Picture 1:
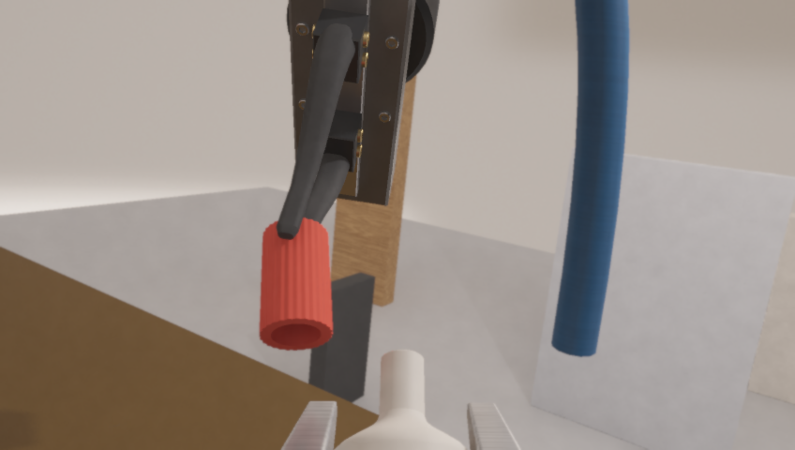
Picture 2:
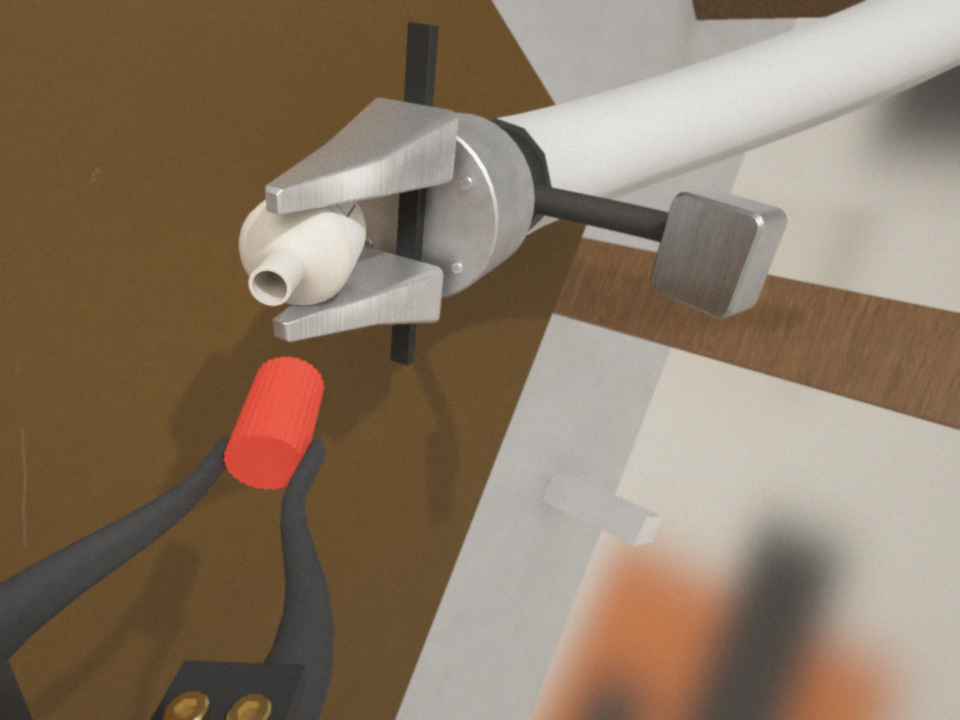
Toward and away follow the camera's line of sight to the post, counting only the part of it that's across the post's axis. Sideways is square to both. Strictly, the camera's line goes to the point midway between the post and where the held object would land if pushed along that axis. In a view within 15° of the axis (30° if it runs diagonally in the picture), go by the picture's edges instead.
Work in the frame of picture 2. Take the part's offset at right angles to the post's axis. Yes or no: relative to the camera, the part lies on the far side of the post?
Yes

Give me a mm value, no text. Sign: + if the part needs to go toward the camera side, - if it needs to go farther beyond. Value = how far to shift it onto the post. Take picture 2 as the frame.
22

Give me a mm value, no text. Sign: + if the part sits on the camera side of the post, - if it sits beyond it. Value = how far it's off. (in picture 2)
-22

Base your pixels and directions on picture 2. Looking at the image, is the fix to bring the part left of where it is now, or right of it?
The fix is to bring it left.

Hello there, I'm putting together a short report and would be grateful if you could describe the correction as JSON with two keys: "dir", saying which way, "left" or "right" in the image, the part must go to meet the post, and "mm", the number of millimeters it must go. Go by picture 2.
{"dir": "left", "mm": 18}

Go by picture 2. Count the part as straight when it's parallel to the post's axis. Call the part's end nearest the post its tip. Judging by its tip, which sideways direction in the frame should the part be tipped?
Right

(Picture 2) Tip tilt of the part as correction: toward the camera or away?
As correction, the tip should be tilted 4° away from the camera.

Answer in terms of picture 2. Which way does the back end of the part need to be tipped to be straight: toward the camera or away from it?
The back end needs to be tipped toward the camera.

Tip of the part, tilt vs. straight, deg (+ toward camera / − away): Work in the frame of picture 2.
4°
